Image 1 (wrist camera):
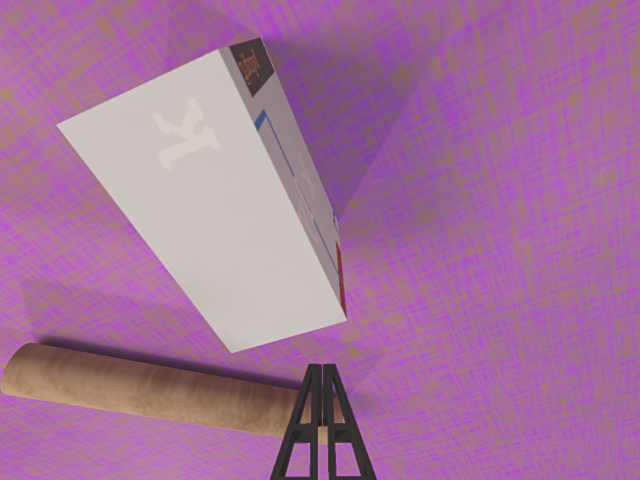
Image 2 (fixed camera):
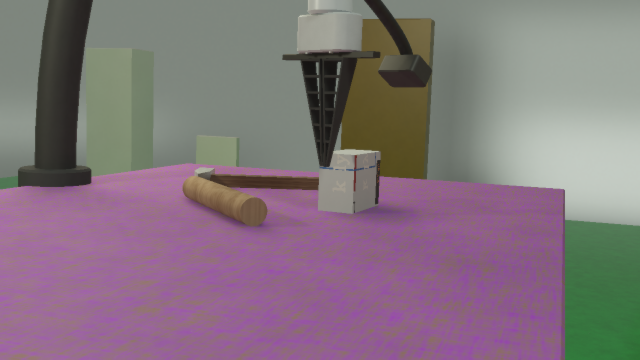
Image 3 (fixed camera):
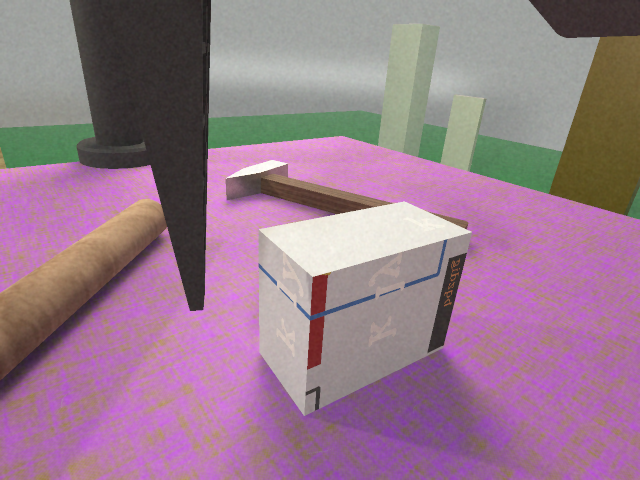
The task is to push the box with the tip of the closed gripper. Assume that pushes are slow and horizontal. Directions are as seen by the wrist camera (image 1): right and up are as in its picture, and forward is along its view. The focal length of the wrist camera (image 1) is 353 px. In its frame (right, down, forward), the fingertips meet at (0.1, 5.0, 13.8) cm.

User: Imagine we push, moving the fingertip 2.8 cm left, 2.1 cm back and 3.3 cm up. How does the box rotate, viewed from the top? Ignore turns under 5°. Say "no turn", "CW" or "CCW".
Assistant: CW

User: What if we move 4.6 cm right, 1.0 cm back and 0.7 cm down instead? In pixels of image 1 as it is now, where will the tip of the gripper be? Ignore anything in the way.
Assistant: (449, 396)

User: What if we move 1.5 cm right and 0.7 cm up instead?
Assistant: (359, 350)

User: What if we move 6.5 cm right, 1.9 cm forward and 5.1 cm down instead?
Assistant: (468, 467)

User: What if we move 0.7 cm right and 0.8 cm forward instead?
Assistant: (338, 360)

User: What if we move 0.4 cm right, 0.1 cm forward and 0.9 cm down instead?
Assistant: (331, 389)
